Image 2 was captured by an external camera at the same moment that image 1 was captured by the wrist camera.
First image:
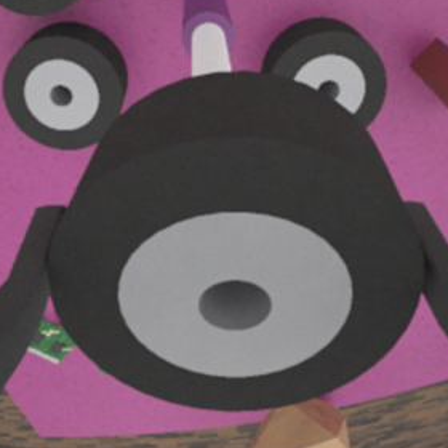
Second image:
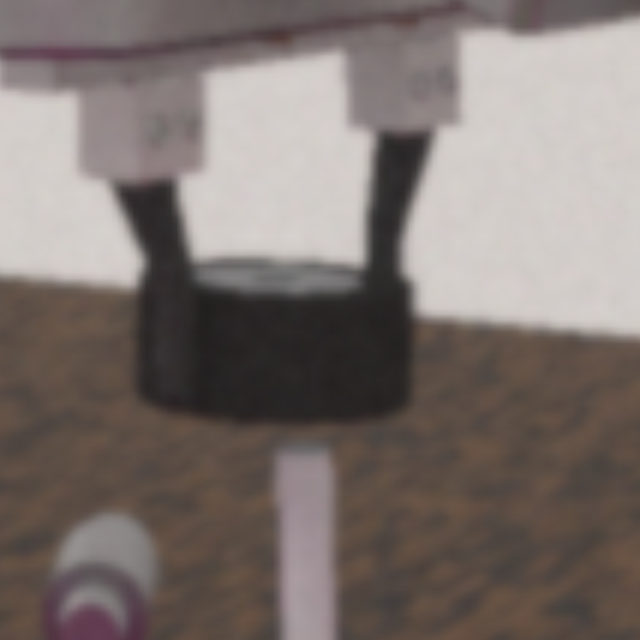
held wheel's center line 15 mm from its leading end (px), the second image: (275, 314)

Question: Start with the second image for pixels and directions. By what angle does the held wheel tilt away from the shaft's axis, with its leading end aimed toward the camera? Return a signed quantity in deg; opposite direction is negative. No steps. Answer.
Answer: 3

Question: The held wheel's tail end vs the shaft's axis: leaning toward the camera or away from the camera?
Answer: away

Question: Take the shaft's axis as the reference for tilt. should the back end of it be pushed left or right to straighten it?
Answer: left

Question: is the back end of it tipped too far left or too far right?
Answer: right
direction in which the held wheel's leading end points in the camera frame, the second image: [-0.04, 1.00, -0.06]
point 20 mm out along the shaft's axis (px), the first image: (225, 231)
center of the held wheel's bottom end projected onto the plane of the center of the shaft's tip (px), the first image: (232, 184)
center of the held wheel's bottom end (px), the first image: (236, 213)
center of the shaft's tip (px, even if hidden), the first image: (219, 160)

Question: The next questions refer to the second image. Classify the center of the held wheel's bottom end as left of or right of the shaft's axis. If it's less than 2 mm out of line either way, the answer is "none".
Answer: left

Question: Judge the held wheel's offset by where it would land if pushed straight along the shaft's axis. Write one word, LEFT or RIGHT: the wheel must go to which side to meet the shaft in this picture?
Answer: RIGHT
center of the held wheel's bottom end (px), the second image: (272, 398)
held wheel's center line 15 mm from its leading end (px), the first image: (235, 274)
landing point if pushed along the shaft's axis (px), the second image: (273, 447)
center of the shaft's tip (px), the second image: (304, 448)
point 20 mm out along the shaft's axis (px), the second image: (300, 337)

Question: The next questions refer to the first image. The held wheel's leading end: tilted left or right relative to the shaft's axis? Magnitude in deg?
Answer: 4° right

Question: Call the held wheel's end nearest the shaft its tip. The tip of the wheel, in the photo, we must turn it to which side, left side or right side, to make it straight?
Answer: left
